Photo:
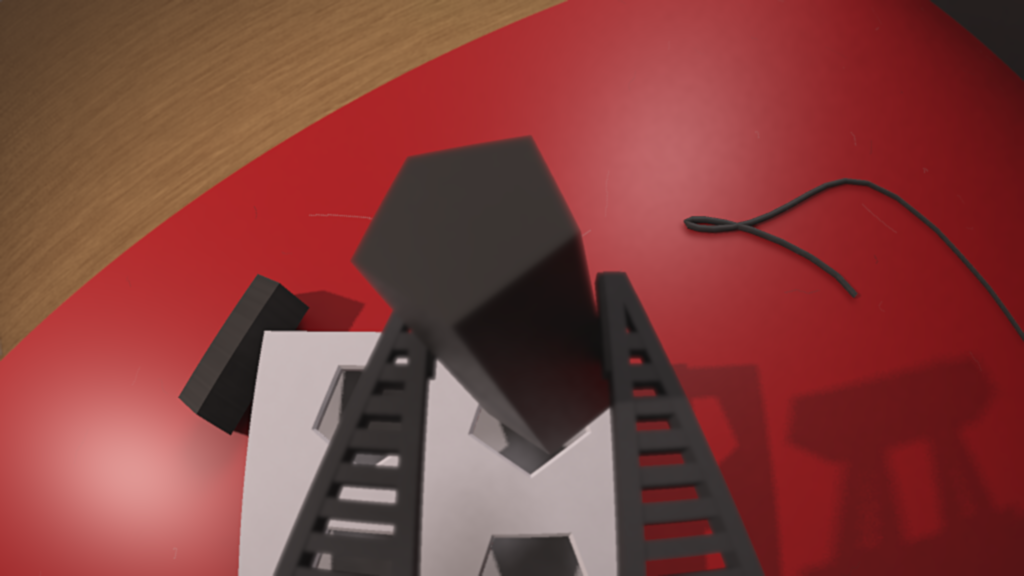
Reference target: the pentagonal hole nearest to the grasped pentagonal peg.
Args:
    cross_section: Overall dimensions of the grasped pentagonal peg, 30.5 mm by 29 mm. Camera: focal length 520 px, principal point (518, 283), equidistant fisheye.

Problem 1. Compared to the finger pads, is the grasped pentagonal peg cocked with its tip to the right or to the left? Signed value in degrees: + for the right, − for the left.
13
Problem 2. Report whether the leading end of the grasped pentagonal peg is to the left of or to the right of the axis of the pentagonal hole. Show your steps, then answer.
Tip at (549, 390), pentagonal hole at (529, 414)
Gap along the axis ≈ 36.8 mm
Pushed straight in, it lands at (542, 421)
Its miss has a component of 13.1 px to the right
Scale that way ≈ 3.24 px/mm
Offset = 13.1 / 3.24 = 4.0 mm
So: Right
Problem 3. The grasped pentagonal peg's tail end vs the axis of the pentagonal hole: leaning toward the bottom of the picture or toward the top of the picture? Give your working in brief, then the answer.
Tip at (549, 390)
50 mm back along its center line: (496, 286)
If it were straight, that would be at (567, 302)
The difference has a component of 19.6 px toward the top of the picture
At about 5.79 px/mm, that's 19.6 / 5.79 = 3.4 mm
Its tail end leans asin(3.4 / 50) = 4° that way, so its tip points toward the bottom of the picture
So: Up
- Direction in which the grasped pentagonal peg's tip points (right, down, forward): [0.22, 0.51, 0.83]
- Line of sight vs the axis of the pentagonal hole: 13°
